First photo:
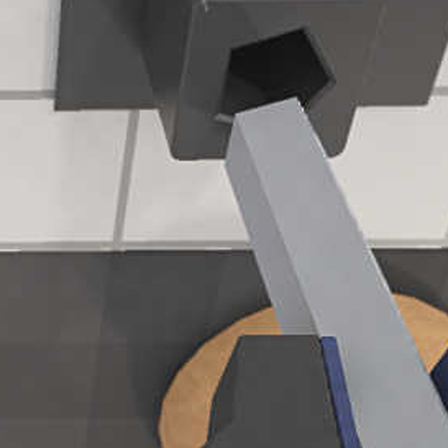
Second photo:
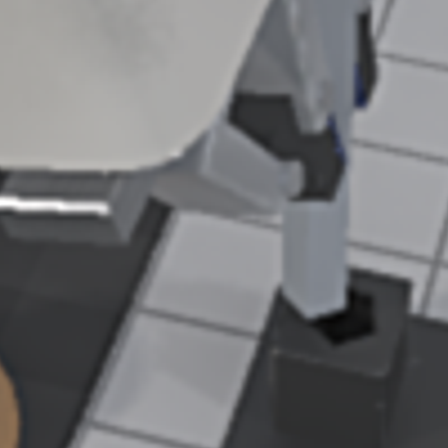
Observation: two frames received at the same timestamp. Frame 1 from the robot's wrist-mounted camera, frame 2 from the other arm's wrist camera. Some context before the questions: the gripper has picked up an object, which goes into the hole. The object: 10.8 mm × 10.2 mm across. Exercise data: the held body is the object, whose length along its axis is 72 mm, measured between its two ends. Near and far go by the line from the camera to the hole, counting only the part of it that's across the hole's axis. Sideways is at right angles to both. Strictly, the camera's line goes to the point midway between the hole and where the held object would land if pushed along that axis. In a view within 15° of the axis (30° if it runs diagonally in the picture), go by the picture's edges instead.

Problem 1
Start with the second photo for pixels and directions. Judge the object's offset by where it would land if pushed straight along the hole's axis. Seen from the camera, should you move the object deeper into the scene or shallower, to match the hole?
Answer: Shallower
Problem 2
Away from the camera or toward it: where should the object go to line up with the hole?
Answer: Toward it
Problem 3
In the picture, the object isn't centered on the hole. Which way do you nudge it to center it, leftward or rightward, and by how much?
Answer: Rightward, 4.6 mm
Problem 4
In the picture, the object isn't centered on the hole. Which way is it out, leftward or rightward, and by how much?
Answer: Leftward, 4.6 mm
